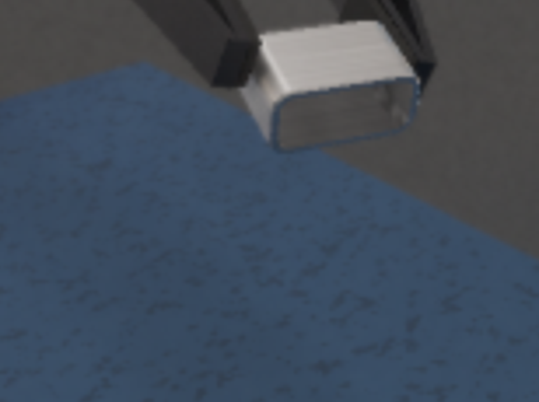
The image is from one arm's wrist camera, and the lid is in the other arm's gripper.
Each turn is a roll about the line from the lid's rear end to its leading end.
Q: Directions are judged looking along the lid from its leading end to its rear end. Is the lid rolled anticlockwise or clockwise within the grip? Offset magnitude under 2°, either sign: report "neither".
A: anticlockwise

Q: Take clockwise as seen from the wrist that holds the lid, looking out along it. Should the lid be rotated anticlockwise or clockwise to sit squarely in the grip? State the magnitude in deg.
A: 16° anticlockwise

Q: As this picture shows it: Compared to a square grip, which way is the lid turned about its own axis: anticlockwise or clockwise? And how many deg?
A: 16° anticlockwise
